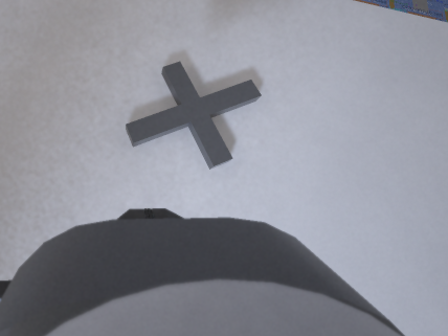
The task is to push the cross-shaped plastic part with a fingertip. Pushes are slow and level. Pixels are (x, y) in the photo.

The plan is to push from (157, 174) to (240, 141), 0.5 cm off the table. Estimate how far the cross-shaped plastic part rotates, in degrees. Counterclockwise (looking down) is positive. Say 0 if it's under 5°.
35
